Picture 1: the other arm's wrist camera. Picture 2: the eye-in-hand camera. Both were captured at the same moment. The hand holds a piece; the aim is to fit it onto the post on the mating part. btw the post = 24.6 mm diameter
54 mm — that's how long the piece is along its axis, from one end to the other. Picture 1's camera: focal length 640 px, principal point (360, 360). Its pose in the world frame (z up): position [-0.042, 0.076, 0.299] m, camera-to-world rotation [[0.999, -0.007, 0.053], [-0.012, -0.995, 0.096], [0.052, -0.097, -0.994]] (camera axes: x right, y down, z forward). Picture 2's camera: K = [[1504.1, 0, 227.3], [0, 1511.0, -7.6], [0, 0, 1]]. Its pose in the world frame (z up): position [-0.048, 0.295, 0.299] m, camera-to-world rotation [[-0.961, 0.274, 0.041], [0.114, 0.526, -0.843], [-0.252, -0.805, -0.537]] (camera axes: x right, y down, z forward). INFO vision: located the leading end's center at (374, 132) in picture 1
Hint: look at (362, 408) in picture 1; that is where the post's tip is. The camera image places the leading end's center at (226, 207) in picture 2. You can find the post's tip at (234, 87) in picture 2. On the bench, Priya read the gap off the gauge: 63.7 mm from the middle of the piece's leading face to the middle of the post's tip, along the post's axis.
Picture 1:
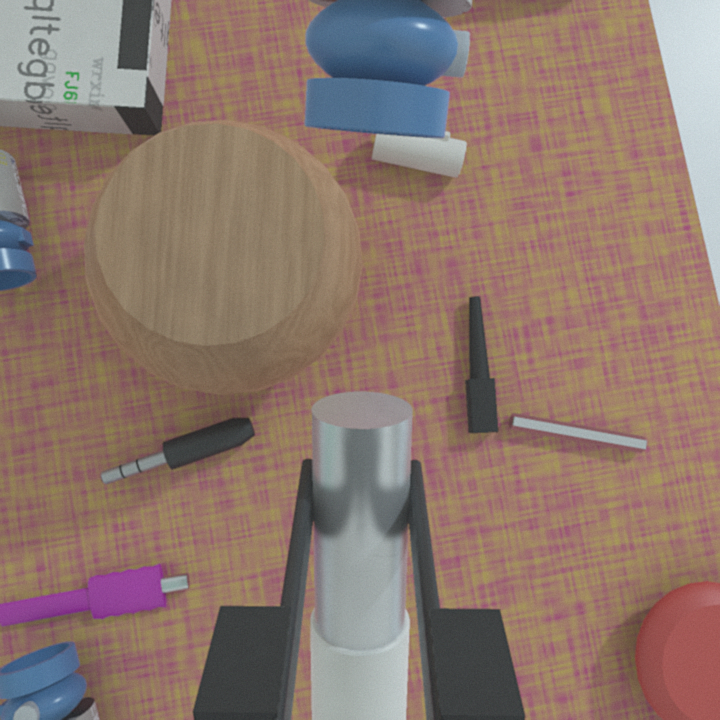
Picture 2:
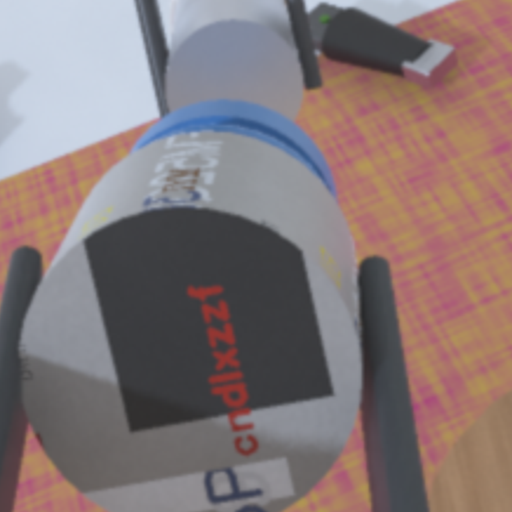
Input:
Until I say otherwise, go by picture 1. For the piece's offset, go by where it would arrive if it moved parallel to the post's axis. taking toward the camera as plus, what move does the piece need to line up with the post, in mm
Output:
+0.9 mm
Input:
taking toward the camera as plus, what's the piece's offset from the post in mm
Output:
-0.9 mm
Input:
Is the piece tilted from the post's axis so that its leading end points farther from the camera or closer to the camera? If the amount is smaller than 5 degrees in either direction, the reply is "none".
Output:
none
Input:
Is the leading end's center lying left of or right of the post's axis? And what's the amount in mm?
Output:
Right, 2.0 mm
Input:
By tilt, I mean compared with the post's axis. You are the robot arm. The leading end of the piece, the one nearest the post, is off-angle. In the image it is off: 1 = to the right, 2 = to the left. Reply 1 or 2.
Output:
2
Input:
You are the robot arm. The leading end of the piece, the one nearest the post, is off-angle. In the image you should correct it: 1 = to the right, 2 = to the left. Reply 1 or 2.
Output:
1
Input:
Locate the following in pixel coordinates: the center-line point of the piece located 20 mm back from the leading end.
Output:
(383, 30)
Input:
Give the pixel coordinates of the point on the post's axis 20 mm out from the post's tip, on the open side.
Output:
(362, 329)
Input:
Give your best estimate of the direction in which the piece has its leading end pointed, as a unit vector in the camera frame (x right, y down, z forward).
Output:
[-0.08, 0.94, 0.32]
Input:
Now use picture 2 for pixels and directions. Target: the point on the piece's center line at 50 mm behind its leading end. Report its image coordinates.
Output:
(192, 356)
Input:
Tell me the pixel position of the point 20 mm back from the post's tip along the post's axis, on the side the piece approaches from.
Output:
(235, 116)
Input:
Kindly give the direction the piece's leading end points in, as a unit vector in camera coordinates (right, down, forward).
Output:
[0.07, -0.17, 0.98]
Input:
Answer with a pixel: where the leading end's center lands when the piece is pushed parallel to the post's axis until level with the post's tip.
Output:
(224, 94)
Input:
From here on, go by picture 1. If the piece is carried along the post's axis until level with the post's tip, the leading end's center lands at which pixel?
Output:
(370, 407)
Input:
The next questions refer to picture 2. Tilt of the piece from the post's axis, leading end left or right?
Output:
Right
